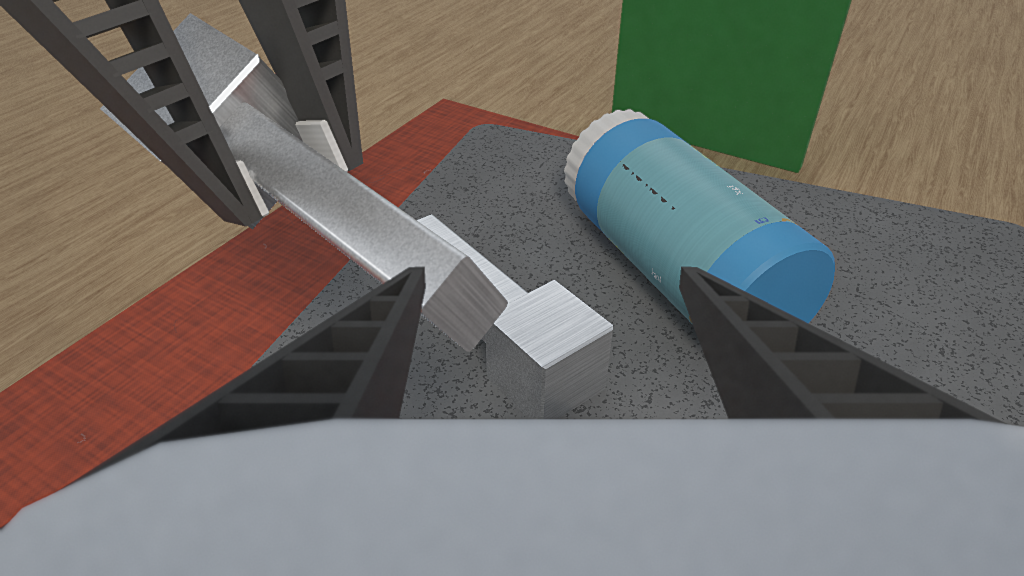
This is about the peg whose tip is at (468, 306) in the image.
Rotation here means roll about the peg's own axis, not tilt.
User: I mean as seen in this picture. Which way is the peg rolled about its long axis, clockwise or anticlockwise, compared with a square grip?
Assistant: Anticlockwise
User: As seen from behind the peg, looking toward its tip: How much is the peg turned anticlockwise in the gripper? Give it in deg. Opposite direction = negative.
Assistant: -27
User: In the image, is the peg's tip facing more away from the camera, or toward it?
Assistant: Toward
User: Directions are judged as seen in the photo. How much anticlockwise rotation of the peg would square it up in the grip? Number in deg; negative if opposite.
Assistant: -27
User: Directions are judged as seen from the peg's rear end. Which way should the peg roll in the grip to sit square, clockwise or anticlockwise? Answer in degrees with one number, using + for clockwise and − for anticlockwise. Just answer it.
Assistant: -27
